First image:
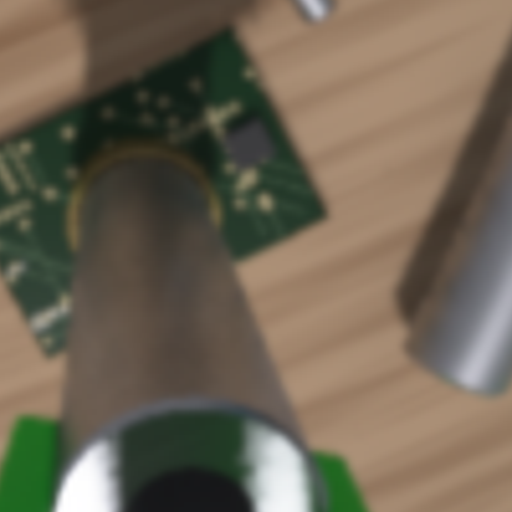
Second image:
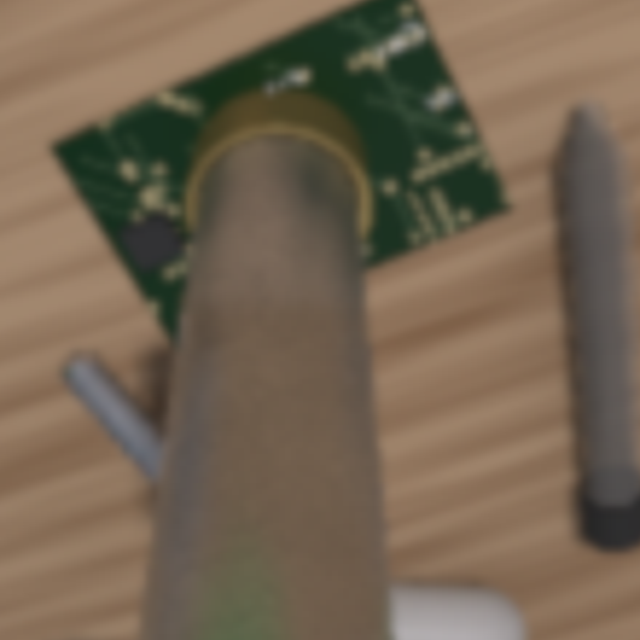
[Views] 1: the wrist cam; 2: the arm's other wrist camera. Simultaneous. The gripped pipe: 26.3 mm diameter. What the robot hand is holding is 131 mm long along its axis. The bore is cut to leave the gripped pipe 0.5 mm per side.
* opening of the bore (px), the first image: (144, 223)
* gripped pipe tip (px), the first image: (145, 223)
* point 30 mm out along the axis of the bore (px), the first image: (149, 259)
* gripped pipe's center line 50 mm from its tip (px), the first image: (155, 293)
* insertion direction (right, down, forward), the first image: [-0.04, -0.03, 1.00]
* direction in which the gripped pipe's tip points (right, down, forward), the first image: [-0.04, -0.04, 1.00]
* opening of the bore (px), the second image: (278, 210)
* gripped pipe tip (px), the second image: (277, 210)
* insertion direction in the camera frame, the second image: [0.04, -0.47, 0.88]
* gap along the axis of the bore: 0 mm
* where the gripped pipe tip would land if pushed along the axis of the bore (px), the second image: (277, 210)
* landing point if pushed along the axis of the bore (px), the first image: (145, 223)
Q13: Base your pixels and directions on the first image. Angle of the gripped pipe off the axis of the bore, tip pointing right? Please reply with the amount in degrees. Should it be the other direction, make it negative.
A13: -0.1
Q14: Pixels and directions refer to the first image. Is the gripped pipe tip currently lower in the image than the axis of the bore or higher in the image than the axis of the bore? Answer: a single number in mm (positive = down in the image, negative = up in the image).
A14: 0
